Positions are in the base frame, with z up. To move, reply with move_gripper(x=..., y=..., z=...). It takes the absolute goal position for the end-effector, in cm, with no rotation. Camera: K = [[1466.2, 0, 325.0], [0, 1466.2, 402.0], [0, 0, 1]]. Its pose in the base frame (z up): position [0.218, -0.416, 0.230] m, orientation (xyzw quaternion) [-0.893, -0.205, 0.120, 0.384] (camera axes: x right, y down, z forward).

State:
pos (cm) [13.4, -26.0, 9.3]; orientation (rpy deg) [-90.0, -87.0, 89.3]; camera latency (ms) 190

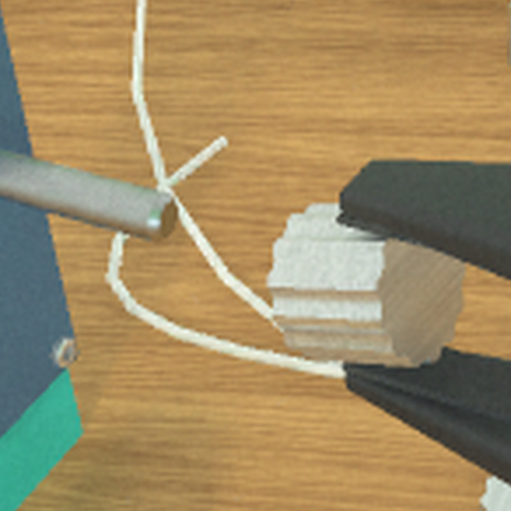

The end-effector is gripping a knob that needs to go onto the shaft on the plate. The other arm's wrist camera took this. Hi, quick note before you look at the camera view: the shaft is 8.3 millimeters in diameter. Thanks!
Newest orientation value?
[-90.0, -87.0, 89.3]
